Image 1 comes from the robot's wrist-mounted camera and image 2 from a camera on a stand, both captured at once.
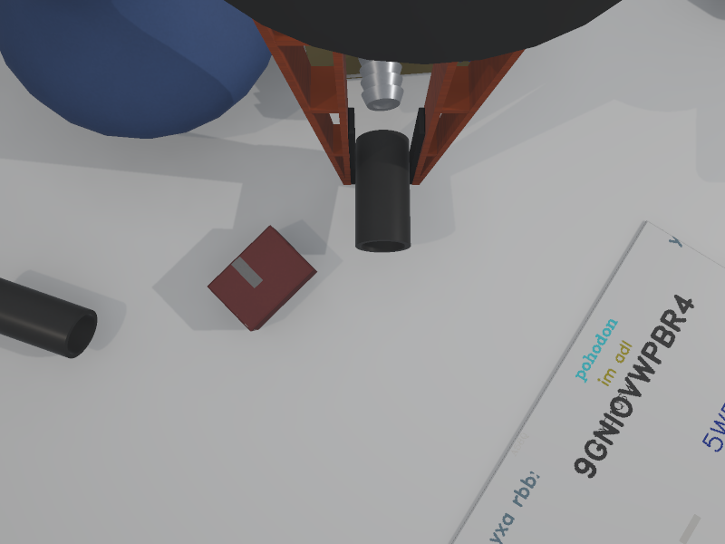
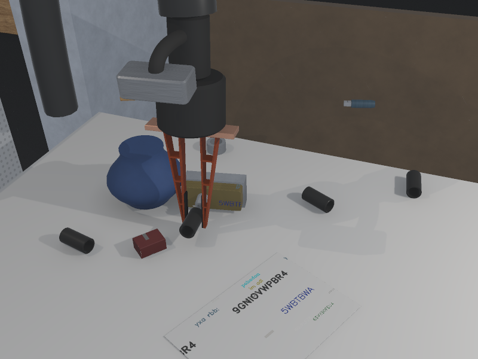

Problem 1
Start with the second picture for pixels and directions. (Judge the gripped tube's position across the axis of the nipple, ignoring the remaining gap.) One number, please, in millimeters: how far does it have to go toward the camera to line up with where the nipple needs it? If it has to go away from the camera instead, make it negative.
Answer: +2.0 mm
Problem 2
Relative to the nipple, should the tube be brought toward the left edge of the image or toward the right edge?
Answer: It should be brought toward the right edge.
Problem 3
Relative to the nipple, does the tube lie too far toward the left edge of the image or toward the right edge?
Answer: It lies too far toward the left edge.
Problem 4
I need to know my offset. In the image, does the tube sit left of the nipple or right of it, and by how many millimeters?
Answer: Left of it, 0.7 mm
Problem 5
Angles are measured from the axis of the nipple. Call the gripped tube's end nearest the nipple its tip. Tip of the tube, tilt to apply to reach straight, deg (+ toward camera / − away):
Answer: 5°
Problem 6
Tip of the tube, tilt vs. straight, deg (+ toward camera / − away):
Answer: -5°
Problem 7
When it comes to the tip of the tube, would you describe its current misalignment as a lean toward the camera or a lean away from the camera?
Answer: Away
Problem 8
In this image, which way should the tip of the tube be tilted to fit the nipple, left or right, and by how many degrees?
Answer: Left, 6 degrees
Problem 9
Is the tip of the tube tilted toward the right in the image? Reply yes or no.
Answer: yes
